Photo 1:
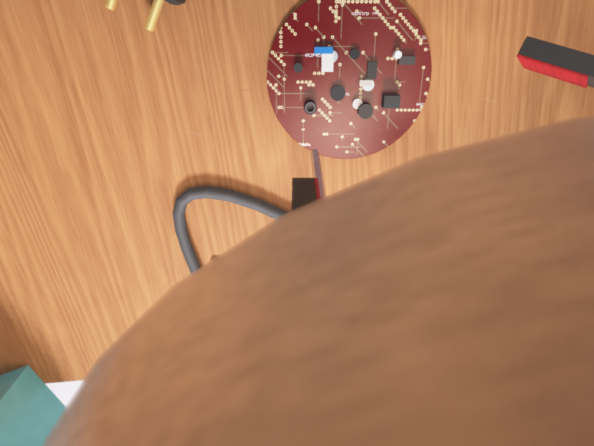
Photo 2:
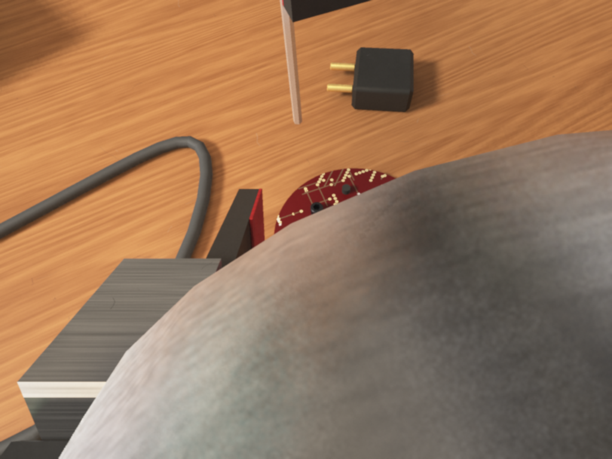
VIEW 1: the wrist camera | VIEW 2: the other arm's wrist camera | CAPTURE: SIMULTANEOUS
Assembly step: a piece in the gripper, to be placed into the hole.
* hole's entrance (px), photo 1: [310, 108]
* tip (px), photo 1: [314, 152]
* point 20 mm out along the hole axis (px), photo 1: [311, 115]
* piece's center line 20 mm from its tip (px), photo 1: [316, 169]
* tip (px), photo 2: [297, 121]
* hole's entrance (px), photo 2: [316, 207]
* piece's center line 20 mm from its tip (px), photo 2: [293, 77]
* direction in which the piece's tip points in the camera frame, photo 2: [0.05, 0.47, 0.88]
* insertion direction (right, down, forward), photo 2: [0.05, 0.47, 0.88]
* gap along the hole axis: 63 mm
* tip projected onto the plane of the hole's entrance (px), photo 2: [306, 210]
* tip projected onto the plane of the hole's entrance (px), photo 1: [309, 118]

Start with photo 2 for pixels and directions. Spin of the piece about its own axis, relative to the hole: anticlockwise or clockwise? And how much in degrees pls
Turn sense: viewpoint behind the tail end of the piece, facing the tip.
Unclear from this view: somewhere between 11° clockwise and 25° anticlockwise. A closer look or another angle would help.

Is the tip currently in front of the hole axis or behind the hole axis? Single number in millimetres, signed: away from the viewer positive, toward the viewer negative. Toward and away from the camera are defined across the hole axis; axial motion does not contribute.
-1

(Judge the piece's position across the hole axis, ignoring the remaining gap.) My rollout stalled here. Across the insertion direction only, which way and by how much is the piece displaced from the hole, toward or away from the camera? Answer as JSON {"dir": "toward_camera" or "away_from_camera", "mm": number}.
{"dir": "toward_camera", "mm": 1}
